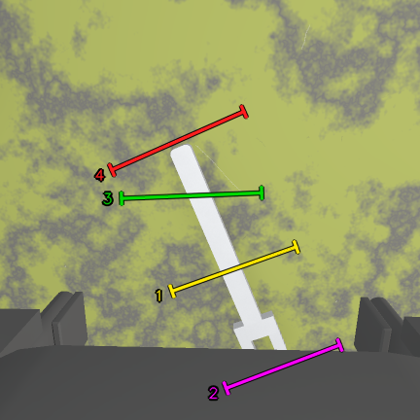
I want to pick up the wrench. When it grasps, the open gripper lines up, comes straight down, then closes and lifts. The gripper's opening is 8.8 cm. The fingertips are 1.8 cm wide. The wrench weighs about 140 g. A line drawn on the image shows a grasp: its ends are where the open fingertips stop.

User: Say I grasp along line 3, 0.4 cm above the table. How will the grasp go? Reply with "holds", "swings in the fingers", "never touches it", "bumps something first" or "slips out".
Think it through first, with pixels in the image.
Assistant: Open fingertips: (121, 198) and (261, 192)
Way in: clear.
The fingers overlap it by 0.4 cm from their tips.
Width at the pads: 2.0 cm
Once gripped, the pads press on it head-on.
Weight: about 140 g
Center of mass: (231, 269), 5.4 cm horizontally from the middle of where it's gripped
The pads can hold that.
Answer: holds
